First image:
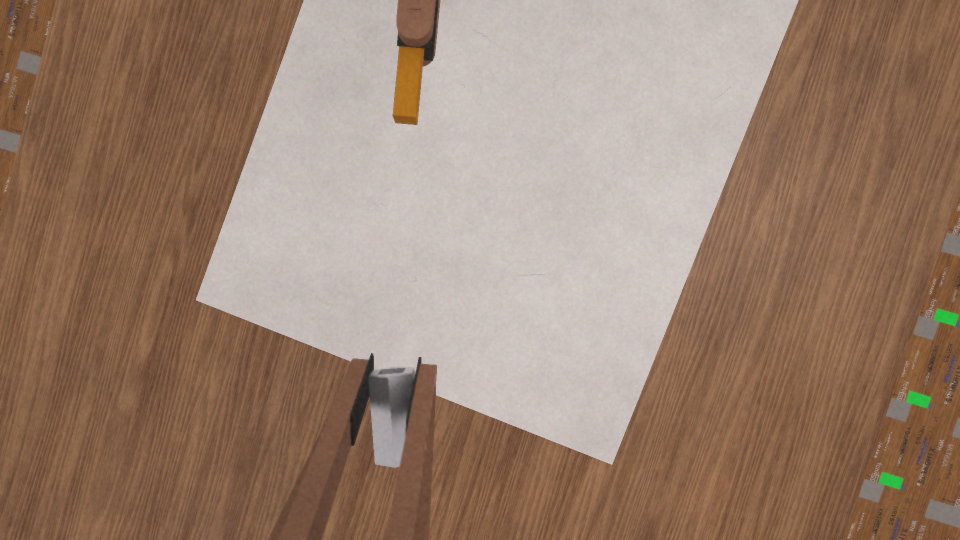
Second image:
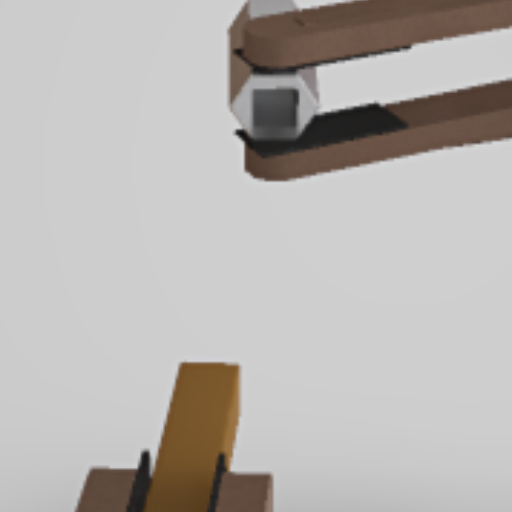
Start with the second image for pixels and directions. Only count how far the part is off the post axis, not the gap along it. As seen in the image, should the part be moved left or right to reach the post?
Left
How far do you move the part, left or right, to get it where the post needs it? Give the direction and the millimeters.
0.7 mm left
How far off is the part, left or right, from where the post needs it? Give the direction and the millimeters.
0.7 mm right
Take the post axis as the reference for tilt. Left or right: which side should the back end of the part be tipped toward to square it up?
Right
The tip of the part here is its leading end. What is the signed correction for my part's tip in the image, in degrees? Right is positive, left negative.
-8°
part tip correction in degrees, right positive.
-8
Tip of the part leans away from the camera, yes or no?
Yes
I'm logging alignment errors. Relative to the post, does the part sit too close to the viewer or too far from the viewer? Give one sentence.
It sits too close to the viewer.
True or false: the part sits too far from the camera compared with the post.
False
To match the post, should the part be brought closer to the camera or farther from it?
Farther
